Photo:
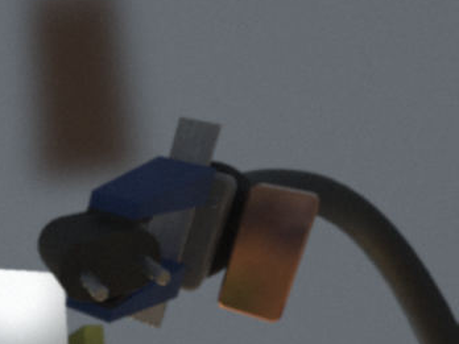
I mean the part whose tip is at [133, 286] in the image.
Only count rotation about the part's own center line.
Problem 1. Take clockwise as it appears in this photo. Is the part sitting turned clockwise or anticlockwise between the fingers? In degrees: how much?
21° anticlockwise

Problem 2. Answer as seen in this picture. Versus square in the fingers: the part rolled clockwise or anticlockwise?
Anticlockwise
